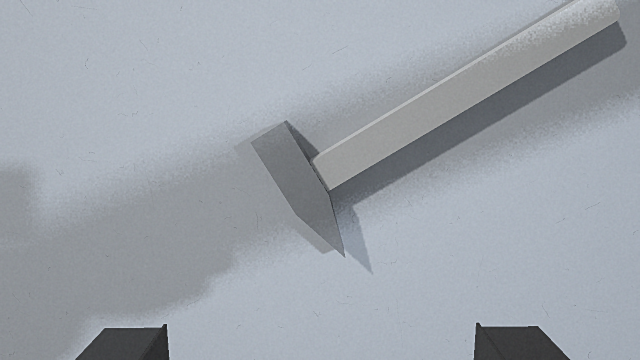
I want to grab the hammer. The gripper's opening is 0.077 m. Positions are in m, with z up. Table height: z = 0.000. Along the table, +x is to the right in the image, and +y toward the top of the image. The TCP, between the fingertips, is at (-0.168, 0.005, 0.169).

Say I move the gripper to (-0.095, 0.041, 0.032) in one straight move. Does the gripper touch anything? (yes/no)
no

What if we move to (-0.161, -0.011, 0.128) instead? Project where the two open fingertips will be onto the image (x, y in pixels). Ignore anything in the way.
(229, 321) and (449, 320)

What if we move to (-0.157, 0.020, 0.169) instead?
(210, 285) and (524, 284)
